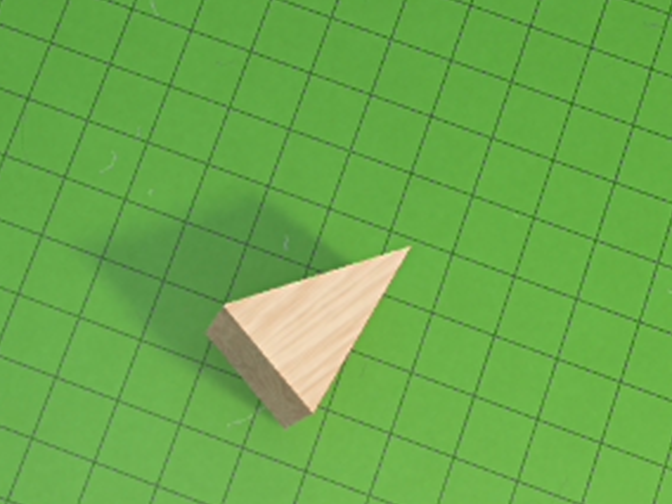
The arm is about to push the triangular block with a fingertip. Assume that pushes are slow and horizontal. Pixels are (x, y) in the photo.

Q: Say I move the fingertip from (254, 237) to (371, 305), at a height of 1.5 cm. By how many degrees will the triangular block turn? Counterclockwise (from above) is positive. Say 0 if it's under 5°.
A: -25
